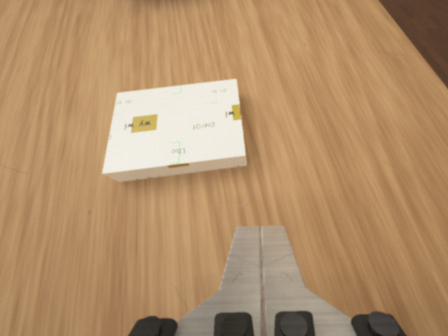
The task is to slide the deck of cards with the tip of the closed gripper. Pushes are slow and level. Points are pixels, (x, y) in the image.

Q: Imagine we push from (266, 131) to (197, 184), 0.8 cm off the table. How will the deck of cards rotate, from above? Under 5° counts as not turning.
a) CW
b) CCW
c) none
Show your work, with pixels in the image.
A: In the image, it goes mostly left.
The center of mass is at (180, 128).
The push's line passes below the center of mass.
Pushing left, below the center of mass, turns it clockwise.
Answer: a
